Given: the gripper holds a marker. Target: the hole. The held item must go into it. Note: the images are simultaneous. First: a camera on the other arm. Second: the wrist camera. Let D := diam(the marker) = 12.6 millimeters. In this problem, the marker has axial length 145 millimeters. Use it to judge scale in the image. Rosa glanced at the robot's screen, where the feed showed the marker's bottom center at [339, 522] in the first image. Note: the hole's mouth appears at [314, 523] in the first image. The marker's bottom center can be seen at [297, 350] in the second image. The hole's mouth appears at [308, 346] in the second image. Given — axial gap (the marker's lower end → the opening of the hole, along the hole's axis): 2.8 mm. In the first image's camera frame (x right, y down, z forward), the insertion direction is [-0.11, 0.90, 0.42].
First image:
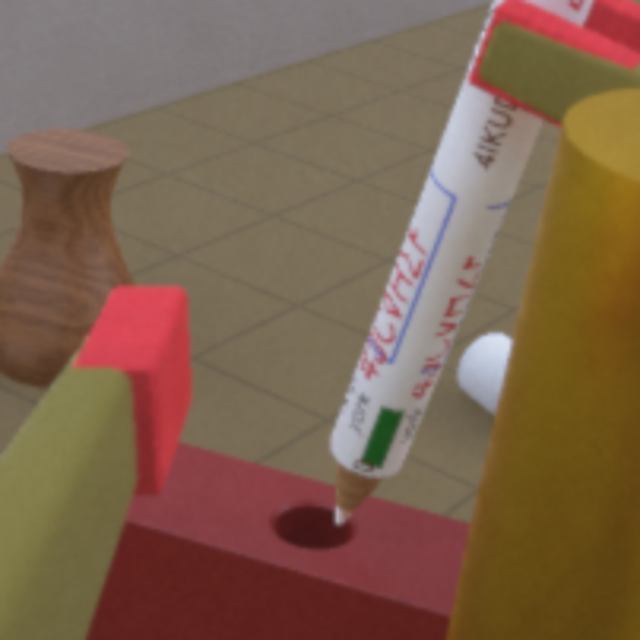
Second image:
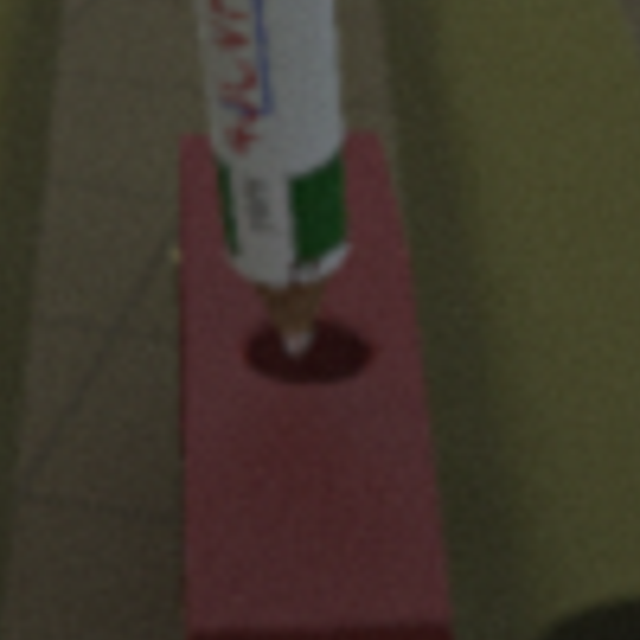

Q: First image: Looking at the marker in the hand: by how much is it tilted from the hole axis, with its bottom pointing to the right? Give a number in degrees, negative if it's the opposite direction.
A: -11.3
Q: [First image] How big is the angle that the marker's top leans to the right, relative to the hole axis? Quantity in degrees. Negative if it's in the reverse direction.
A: +11.3
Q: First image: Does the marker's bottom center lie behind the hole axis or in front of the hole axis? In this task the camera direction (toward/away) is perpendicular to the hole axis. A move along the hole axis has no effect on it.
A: In front
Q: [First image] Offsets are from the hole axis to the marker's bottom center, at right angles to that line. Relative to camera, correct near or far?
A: Far
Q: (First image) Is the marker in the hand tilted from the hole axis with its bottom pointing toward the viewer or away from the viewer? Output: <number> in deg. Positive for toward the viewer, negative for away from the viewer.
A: -9.8
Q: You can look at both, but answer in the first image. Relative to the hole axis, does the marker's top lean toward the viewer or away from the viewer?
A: Toward
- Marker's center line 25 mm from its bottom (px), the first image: [381, 413]
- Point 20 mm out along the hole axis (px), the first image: [324, 423]
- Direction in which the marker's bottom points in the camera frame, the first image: [-0.30, 0.78, 0.55]
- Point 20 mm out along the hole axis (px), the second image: [312, 191]
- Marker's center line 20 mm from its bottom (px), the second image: [285, 219]
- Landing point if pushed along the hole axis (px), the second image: [297, 371]
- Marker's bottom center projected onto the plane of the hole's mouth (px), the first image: [337, 535]
